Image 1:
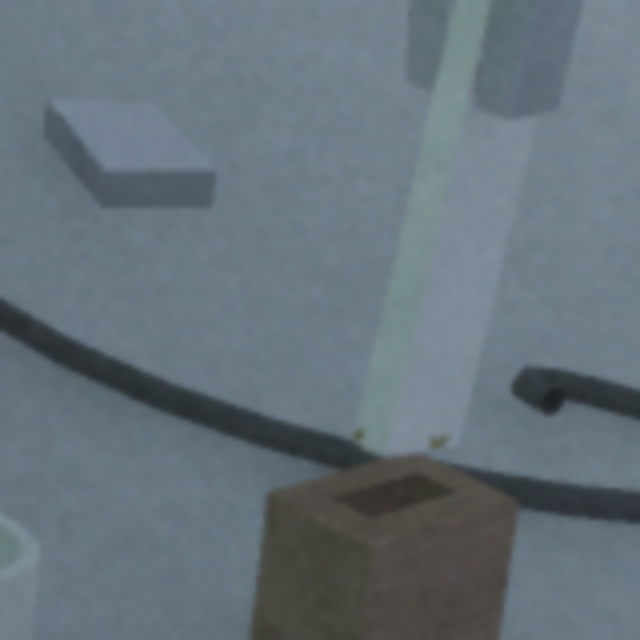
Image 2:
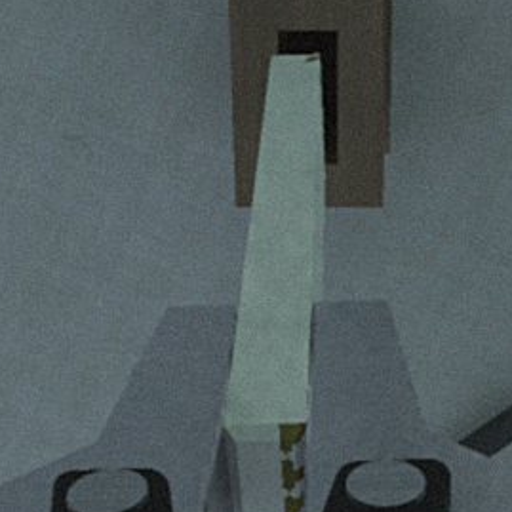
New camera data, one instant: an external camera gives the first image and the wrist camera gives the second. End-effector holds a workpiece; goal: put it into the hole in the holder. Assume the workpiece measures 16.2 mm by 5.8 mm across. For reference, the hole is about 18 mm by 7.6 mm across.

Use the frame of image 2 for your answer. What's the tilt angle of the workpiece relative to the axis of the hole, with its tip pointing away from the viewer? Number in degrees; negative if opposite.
-8

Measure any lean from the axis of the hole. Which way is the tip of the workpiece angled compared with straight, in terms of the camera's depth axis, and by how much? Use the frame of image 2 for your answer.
Toward the camera, 8°

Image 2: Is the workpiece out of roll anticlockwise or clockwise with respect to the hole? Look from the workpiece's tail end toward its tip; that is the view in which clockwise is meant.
Anticlockwise

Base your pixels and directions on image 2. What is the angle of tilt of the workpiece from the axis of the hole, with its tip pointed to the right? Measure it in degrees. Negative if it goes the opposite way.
-1
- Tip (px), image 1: [404, 449]
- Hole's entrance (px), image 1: [394, 495]
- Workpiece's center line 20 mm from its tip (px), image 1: [436, 314]
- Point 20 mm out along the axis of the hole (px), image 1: [411, 364]
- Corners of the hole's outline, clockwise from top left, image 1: [329, 497], [417, 472], [457, 492], [369, 518]
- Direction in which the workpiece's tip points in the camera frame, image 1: [-0.18, 0.96, 0.20]
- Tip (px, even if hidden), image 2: [299, 113]
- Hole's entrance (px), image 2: [308, 99]
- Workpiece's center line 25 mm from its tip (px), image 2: [292, 215]
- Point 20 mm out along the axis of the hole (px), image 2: [304, 148]
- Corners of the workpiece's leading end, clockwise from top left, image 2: [279, 59], [313, 58], [318, 165], [285, 166]
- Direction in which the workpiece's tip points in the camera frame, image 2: [-0.02, -0.49, 0.87]
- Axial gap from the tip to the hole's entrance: 7.5 mm
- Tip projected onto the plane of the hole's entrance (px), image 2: [301, 97]
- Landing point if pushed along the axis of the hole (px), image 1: [397, 498]
